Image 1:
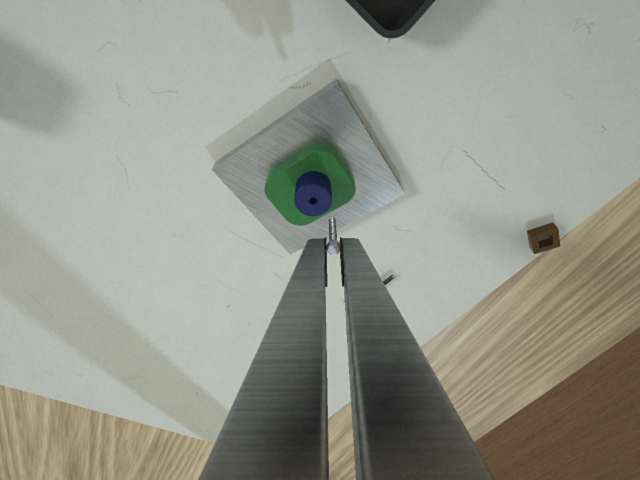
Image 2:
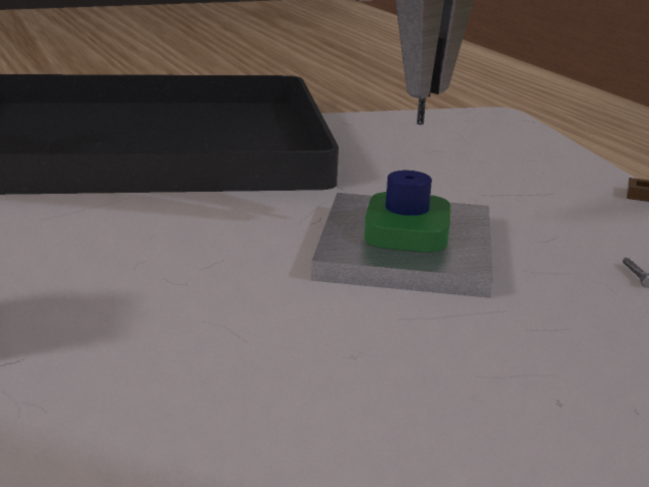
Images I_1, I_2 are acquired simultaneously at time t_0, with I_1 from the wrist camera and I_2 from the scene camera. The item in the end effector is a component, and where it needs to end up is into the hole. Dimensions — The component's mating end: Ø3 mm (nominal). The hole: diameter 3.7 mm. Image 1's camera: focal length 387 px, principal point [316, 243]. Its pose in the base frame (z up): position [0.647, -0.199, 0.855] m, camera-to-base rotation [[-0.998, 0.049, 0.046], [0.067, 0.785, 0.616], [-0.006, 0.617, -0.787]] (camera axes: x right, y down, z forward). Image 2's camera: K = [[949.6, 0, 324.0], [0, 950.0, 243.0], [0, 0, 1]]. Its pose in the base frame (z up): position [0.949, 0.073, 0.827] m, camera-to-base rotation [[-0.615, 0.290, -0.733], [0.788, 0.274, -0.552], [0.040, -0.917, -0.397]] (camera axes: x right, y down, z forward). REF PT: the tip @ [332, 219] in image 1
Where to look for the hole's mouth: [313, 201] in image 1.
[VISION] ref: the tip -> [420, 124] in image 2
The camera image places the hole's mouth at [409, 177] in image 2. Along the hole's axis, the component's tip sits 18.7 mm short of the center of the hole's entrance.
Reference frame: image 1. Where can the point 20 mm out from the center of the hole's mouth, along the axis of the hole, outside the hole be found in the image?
[312, 227]
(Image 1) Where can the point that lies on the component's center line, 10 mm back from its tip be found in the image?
[332, 234]
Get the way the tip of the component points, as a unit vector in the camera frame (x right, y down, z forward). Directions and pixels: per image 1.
[0.01, -0.62, 0.79]
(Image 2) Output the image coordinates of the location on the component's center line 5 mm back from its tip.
[421, 111]
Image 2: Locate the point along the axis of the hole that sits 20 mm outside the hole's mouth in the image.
[413, 126]
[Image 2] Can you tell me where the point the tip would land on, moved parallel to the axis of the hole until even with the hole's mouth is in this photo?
[416, 170]
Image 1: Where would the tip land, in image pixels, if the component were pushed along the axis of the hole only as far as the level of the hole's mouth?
[331, 195]
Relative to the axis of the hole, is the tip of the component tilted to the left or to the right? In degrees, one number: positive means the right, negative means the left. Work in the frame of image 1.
0
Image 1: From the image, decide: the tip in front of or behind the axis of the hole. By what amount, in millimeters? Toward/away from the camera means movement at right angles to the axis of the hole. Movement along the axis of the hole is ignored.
2.7 mm in front
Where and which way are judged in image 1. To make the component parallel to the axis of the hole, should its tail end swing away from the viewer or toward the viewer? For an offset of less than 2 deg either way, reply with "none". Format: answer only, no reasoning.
none
